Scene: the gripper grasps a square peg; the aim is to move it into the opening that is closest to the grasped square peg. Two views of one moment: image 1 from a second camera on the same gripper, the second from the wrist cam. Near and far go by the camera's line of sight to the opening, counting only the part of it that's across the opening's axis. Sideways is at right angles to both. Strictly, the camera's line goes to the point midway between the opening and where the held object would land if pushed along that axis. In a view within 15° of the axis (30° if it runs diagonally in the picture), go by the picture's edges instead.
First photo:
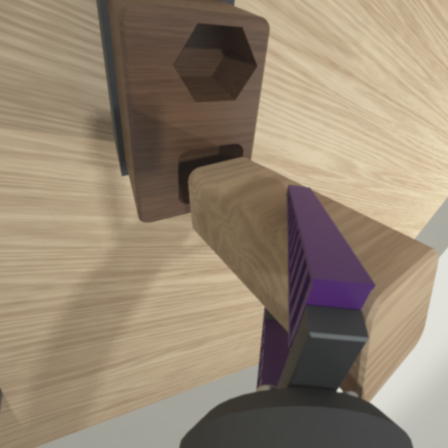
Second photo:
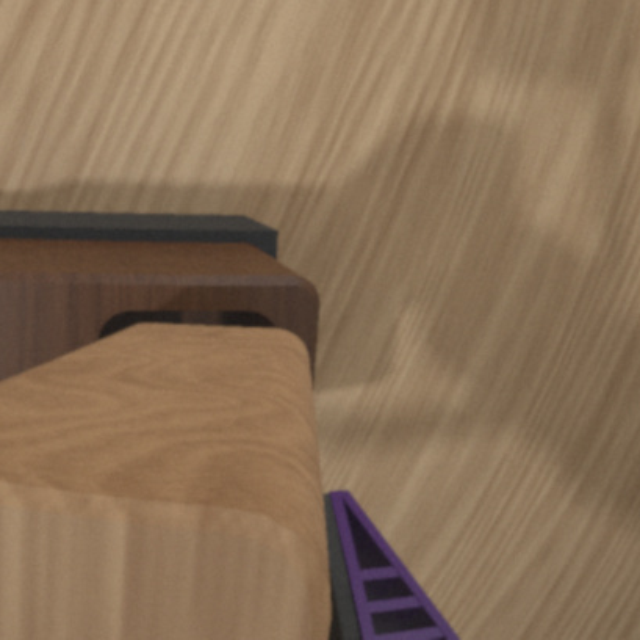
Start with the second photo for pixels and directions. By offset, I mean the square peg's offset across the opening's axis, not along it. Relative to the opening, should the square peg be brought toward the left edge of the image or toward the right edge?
It should be brought toward the left edge.
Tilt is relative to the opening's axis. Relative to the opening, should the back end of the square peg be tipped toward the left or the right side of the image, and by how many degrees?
Toward the right side, 11 degrees
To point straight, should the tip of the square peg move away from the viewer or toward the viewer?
toward
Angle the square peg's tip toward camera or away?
toward
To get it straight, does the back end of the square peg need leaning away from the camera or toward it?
Away from the camera
